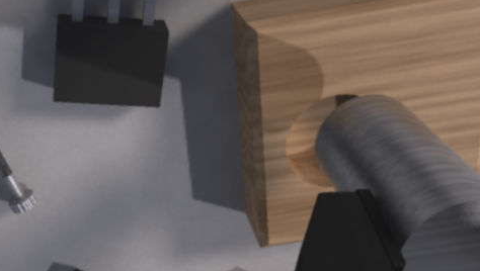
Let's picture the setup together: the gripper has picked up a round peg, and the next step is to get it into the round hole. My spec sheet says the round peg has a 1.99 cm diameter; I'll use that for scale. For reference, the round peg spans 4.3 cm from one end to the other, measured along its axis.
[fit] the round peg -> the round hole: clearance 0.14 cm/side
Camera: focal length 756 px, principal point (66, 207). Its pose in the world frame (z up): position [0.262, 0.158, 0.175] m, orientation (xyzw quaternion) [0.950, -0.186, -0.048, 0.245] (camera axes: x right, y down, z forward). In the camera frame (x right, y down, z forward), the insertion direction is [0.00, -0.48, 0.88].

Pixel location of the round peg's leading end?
(365, 141)

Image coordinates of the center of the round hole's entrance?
(336, 142)

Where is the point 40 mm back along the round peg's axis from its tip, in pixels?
(455, 247)

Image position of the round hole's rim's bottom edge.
(328, 187)

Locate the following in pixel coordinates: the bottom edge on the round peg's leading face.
(355, 185)

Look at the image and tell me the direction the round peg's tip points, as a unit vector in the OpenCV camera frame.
[0.00, -0.48, 0.88]

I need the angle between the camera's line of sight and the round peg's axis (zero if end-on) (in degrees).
32 deg

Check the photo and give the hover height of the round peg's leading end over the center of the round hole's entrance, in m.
0.0170 m

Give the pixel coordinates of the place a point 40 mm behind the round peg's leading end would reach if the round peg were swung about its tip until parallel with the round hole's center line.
(455, 247)

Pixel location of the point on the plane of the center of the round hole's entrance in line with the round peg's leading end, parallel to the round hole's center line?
(338, 109)

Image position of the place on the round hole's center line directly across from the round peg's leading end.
(362, 175)

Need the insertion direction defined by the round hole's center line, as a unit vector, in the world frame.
[0.00, 0.00, -1.00]

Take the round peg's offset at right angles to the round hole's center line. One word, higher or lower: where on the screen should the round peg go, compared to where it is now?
lower

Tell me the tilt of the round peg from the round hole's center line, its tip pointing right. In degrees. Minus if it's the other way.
0

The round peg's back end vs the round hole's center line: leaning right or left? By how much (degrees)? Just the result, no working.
0 deg

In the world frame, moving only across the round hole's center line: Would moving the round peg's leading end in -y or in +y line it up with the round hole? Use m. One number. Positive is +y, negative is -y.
-0.0075

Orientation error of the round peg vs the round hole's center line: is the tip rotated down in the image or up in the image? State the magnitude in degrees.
0 deg

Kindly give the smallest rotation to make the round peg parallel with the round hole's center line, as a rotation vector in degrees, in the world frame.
[0, 0, 0]

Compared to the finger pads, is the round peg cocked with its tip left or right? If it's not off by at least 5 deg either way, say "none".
none

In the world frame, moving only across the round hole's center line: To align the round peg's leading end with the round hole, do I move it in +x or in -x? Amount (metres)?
-x, 0.0019 m
